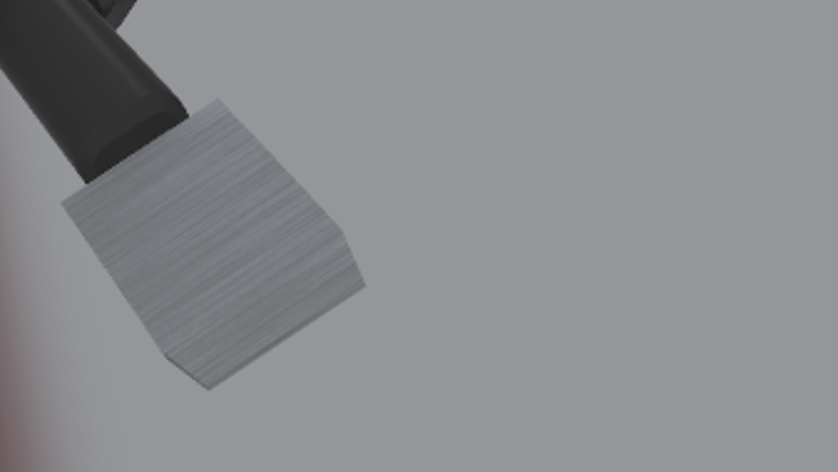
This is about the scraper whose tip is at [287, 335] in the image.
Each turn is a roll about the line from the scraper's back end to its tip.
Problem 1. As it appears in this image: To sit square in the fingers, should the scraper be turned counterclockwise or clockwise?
clockwise
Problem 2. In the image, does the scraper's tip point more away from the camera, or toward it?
toward
